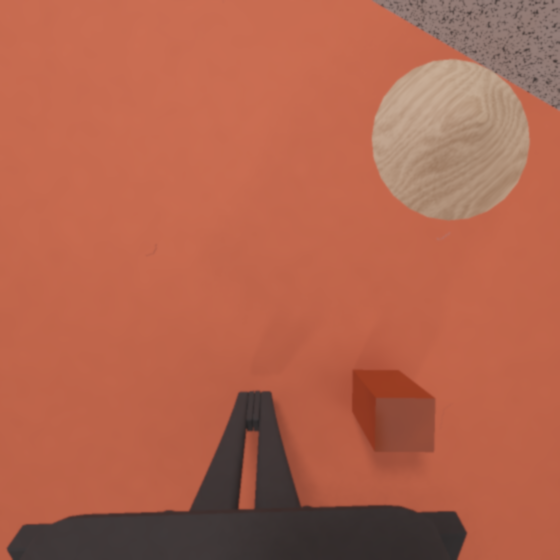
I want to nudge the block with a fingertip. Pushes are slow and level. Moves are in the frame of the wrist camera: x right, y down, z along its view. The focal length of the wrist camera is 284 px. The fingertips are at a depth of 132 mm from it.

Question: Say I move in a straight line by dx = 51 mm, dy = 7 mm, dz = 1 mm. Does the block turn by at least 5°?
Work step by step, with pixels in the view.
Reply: The push goes from (255, 395) to (364, 409).
In the view, it goes mostly right.
The center of mass is at (388, 405). Projected to the push's height, it's at (381, 397).
The push's line passes below the center of mass.
Pushing right, below the center of mass, turns it counterclockwise.
Answer: Yes.

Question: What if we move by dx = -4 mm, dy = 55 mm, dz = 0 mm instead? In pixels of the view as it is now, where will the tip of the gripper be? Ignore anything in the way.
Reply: (247, 515)

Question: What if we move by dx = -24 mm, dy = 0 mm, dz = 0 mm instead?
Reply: (202, 395)
